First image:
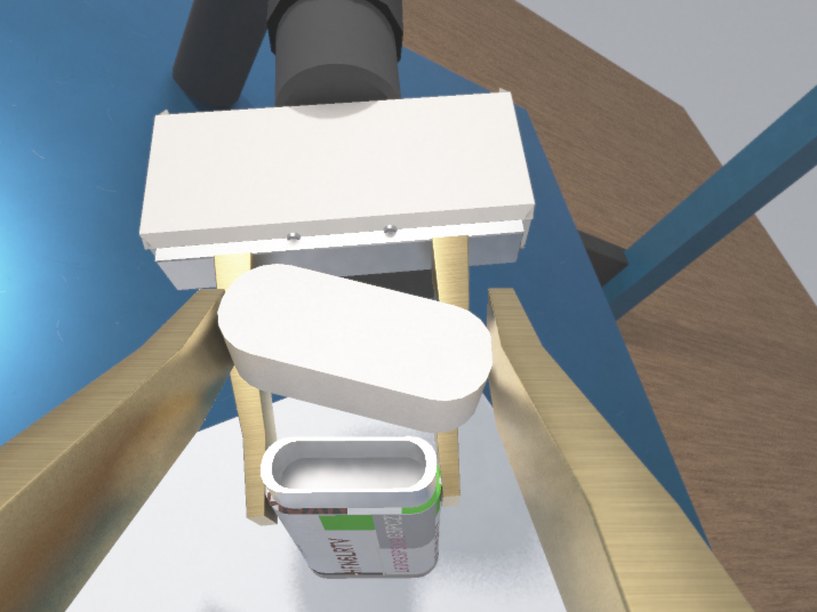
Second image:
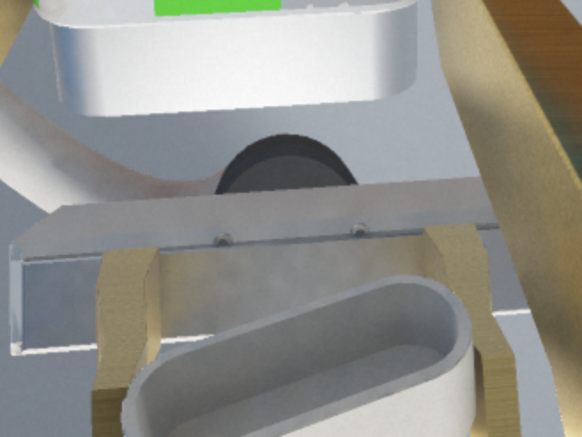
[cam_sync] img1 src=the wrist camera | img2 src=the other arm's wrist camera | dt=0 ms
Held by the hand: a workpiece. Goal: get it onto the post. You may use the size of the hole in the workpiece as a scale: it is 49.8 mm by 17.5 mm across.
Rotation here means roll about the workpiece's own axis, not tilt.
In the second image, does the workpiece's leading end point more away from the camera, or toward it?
Toward
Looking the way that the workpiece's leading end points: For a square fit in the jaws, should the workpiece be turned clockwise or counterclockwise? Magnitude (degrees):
14° counterclockwise
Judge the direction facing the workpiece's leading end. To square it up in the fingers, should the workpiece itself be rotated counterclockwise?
No
